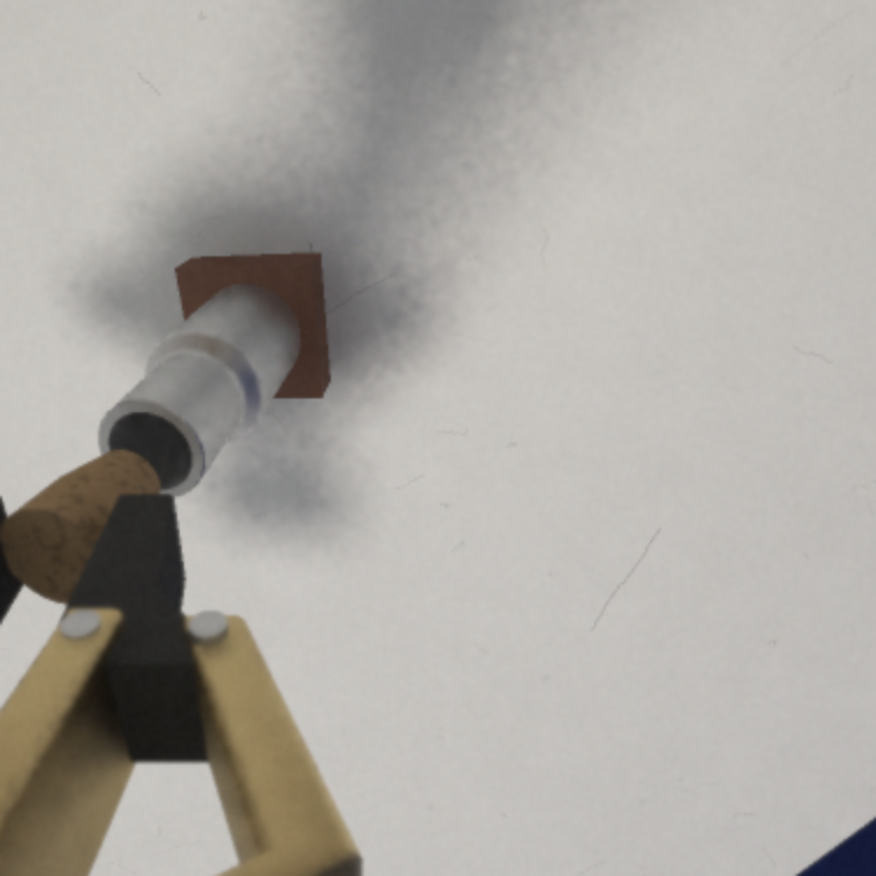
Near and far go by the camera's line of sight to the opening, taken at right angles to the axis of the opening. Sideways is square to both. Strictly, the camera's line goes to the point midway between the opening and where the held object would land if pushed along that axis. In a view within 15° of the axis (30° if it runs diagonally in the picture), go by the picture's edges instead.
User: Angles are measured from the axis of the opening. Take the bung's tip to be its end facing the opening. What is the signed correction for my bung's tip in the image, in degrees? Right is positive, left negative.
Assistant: -2°

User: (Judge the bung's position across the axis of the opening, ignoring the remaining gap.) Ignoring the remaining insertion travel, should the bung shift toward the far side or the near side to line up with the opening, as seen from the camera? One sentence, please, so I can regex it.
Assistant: It should shift toward the far side.

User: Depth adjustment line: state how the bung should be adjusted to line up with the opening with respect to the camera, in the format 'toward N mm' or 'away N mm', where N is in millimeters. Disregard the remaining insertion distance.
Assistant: away 2 mm

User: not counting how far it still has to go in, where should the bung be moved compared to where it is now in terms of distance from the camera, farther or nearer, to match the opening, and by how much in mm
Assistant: farther, 2 mm
